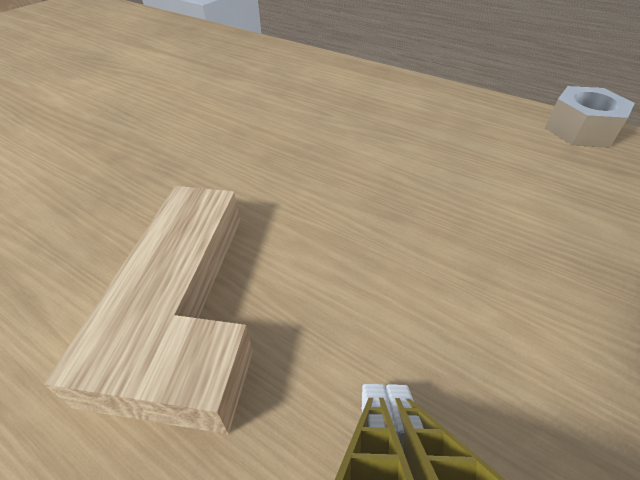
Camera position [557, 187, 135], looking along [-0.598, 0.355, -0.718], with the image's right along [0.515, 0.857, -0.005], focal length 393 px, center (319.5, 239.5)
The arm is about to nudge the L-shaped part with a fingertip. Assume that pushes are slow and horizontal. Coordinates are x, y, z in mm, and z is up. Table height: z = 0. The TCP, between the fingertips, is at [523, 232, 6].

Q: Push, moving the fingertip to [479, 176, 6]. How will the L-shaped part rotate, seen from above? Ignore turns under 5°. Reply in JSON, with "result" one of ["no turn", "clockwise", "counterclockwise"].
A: {"result": "clockwise"}

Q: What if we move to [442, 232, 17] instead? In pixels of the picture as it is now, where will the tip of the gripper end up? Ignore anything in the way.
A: [272, 228]

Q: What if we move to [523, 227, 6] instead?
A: [373, 404]

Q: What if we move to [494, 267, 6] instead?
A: [411, 290]

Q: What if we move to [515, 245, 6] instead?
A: [401, 359]

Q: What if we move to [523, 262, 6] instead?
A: [453, 353]
